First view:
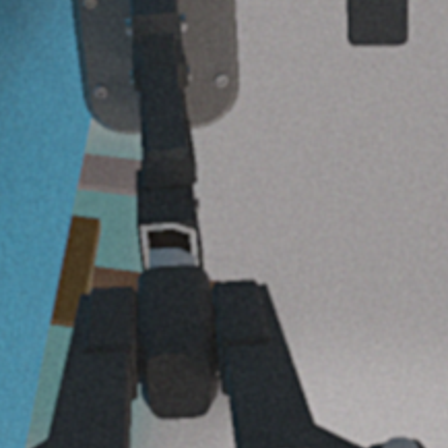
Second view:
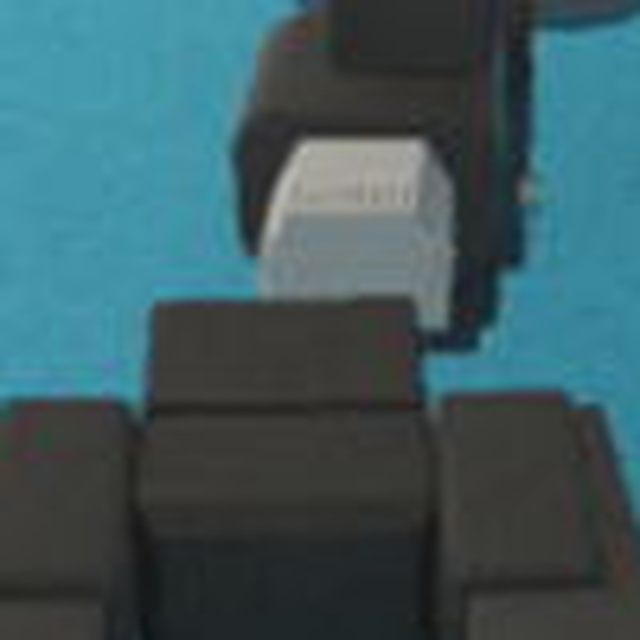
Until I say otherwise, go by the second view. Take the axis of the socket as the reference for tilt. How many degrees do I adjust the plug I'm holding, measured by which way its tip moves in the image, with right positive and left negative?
7°
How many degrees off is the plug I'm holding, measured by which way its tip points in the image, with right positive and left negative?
-7°
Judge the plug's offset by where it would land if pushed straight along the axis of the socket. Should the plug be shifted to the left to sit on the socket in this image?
Yes
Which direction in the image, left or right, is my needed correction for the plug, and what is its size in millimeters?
Left, 4.5 mm
